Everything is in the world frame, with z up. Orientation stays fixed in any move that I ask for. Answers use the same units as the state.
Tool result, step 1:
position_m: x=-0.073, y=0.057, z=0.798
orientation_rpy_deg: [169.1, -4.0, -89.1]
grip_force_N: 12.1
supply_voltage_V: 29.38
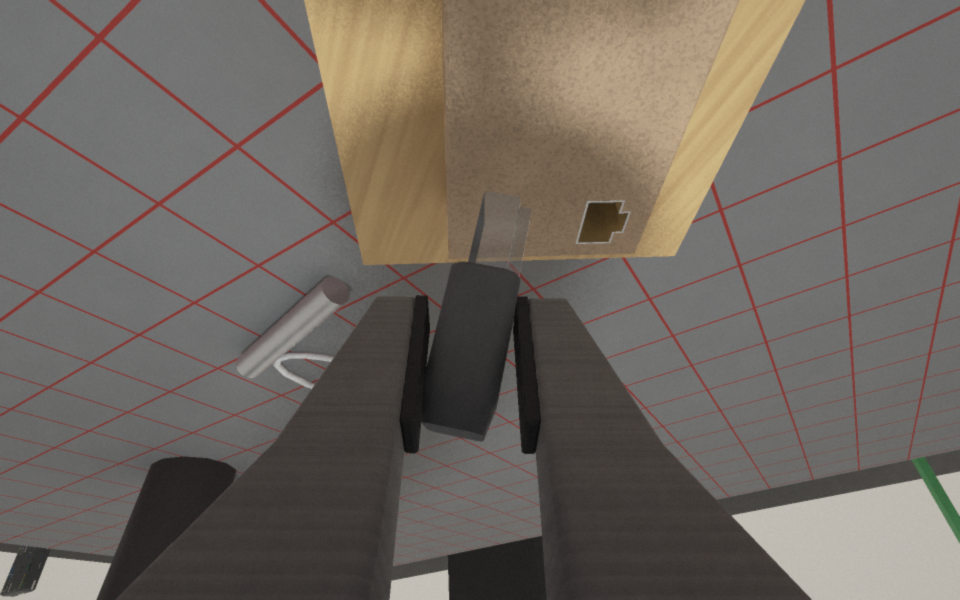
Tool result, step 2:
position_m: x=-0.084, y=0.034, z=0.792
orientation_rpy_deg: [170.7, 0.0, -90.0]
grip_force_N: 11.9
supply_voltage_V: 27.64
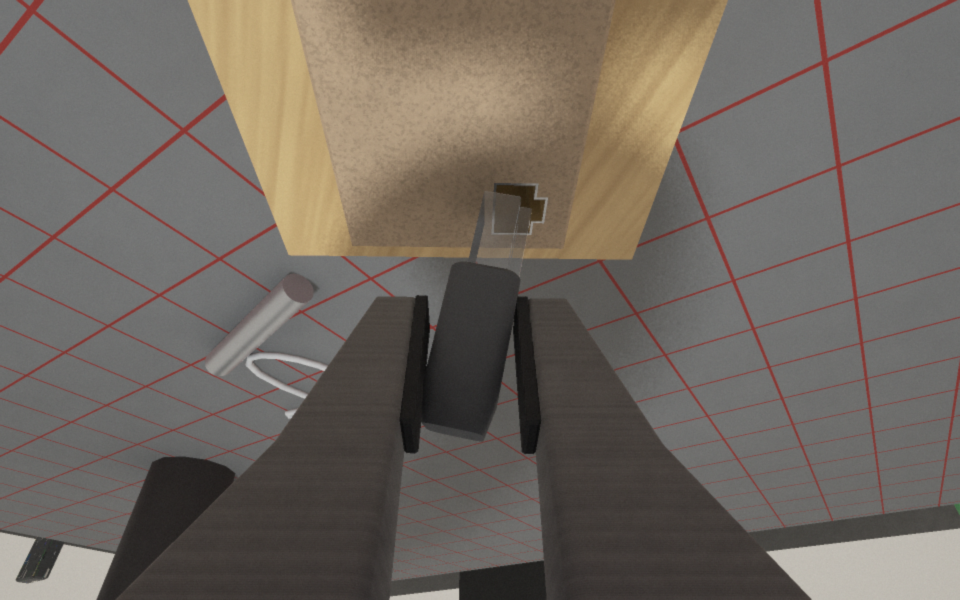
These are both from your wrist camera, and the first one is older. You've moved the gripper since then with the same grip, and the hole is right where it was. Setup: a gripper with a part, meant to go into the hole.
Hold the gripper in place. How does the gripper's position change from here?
x=0.000, y=0.000, z=0.000
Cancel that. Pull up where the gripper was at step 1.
x=-0.073, y=0.057, z=0.798
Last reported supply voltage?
27.64 V
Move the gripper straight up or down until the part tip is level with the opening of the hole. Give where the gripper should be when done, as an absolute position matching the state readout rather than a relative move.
x=-0.084, y=0.034, z=0.789
